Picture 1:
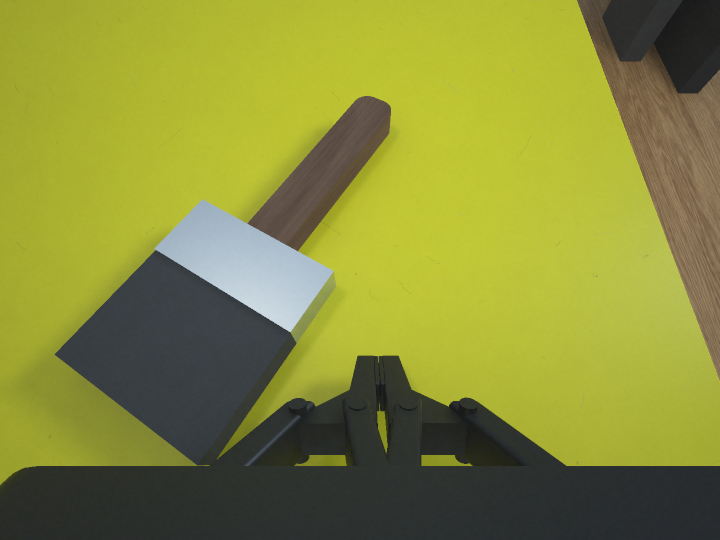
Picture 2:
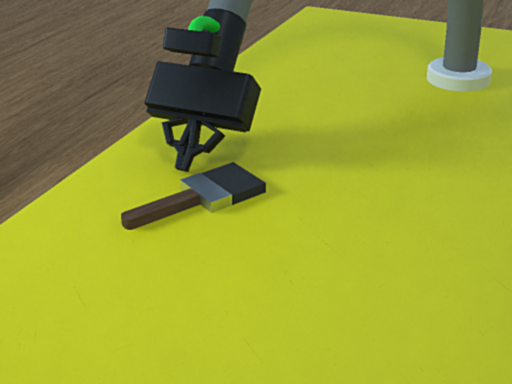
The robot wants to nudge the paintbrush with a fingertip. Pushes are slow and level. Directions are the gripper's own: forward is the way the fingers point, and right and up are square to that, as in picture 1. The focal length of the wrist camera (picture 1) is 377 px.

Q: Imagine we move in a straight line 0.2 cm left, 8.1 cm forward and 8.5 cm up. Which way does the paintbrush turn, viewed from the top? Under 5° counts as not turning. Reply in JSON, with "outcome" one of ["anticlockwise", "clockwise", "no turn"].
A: {"outcome": "anticlockwise"}

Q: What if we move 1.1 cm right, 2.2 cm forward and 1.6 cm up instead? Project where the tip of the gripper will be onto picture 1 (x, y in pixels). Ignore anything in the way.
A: (405, 299)

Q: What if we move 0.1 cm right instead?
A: (380, 368)

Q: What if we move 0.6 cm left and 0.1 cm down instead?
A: (358, 371)
